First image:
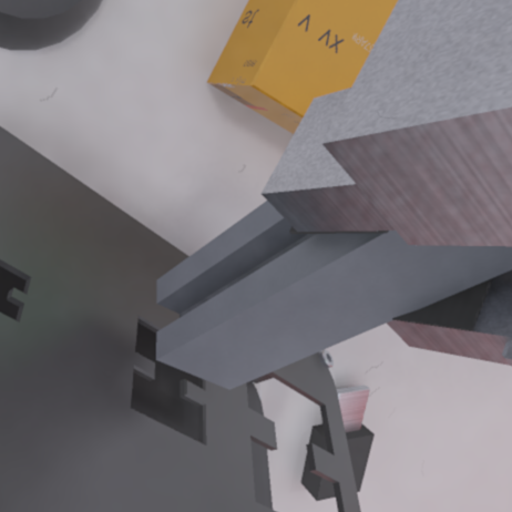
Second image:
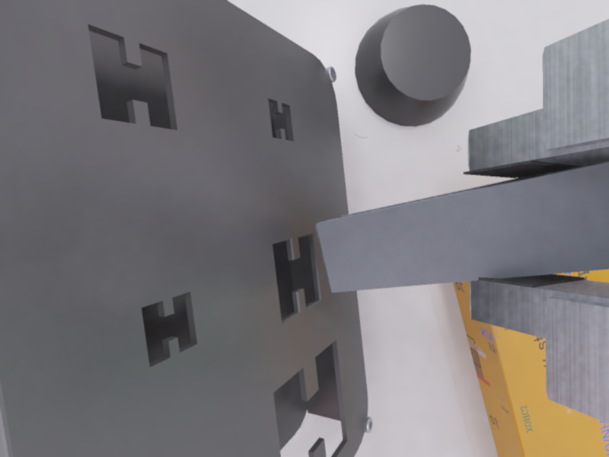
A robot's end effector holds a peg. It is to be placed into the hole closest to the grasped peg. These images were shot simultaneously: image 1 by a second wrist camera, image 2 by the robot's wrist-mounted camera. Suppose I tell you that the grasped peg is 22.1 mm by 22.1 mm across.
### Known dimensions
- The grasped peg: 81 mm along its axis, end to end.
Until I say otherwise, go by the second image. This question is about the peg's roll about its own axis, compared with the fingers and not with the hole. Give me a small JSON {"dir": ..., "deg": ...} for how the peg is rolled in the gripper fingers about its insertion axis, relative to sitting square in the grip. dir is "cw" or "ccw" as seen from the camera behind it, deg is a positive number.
{"dir": "ccw", "deg": 8}

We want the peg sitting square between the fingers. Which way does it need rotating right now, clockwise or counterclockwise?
It needs rotating clockwise, by 8°.

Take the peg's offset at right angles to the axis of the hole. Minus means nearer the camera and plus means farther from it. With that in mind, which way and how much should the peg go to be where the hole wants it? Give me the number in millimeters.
-3.4 mm

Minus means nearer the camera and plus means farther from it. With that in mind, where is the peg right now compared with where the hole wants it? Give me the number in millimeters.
+3.4 mm

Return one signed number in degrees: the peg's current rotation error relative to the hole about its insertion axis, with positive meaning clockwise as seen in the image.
-3

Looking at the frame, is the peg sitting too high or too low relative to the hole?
Too high

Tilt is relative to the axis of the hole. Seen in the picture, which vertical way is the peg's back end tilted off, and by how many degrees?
Up, 6°

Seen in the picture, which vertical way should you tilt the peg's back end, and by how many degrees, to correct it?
Down, 6°

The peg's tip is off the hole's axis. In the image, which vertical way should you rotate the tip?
Up
